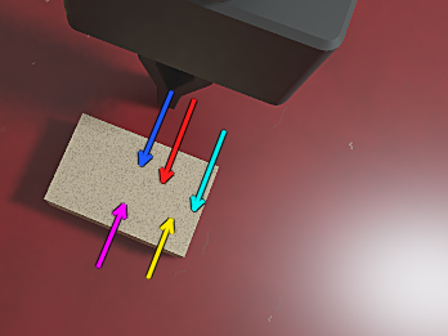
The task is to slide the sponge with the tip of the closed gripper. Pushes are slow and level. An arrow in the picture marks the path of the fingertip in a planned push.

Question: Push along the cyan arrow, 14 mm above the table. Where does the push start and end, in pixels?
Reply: From [223, 131] to [194, 209]

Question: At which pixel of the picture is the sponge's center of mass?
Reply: [131, 186]

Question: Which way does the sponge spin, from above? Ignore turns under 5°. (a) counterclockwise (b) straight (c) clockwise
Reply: c
